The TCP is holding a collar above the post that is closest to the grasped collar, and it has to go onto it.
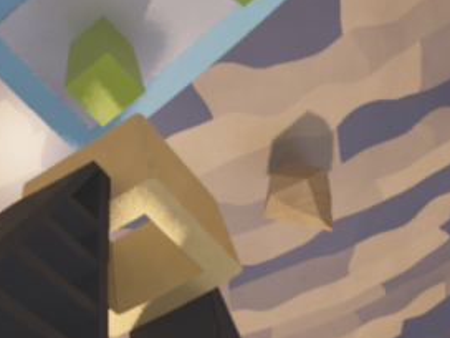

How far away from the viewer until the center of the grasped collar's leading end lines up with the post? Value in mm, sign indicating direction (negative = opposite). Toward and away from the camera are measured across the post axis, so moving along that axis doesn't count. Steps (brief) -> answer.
Leading end at [121, 195], post at [105, 90]
Gap along the axis ≈ 31.0 mm
Pushed straight on, it lands at [114, 127]
Its miss has a component of 37.6 px away from the viewer
Scale that way ≈ 3.53 px/mm
Offset = 37.6 / 3.53 = 10.7 mm
So: -10.7

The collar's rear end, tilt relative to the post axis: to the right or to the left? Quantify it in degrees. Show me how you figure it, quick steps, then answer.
Leading end at [121, 195]
20 mm back along its center line: [130, 264]
If it were straight, that would be at [129, 261]
The difference has a component of 0.3 px to the right
At about 6.0 px/mm, that's 0.3 / 6.0 = 0.0 mm
Its rear end leans asin(0.0 / 20) = 0° that way
So: 0°

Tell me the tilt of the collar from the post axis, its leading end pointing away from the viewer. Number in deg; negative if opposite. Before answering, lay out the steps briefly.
If it were straight, the collar would be seen about 35° from end-on
It's seen about 38° from end-on
Its rear end leans 38 - 35 = 3° away from the viewer, so its leading end points toward the viewer
So: -3

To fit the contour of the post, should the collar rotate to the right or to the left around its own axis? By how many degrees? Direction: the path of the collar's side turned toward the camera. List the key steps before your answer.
Across its leading end, its midline runs from [65, 227] to [181, 158]
Matched to the post, that would run from [69, 231] to [177, 155]
So it's rolled about 5° to the right
So: 5° left
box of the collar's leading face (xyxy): [20, 109, 217, 264]
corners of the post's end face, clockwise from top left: [64, 88], [107, 51], [145, 91], [103, 126]
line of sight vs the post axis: 23°
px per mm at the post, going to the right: 4.0
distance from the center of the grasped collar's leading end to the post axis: 10.7 mm
